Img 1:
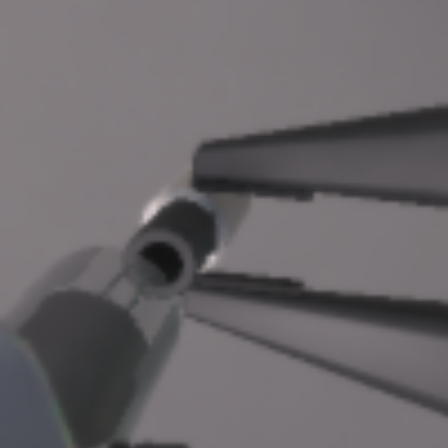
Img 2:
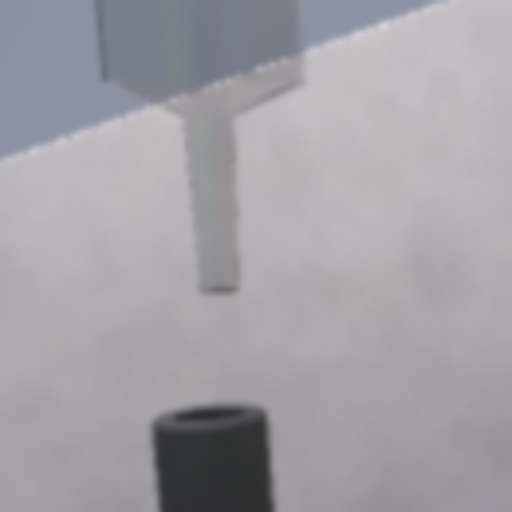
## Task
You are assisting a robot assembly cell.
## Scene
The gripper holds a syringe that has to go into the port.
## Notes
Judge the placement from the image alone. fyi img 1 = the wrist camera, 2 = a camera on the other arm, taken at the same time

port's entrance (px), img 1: (159, 264)
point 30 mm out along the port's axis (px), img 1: (105, 333)
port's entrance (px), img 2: (209, 414)
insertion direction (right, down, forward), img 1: [0.02, -0.21, 0.98]
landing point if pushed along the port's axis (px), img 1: (154, 252)
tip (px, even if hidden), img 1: (135, 276)
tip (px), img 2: (220, 290)
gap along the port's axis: 11.9 mm
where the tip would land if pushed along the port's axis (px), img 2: (229, 412)
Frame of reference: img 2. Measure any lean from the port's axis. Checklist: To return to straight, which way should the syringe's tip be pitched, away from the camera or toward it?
The tip should be pitched 3° toward the camera.
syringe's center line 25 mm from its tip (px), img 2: (202, 19)
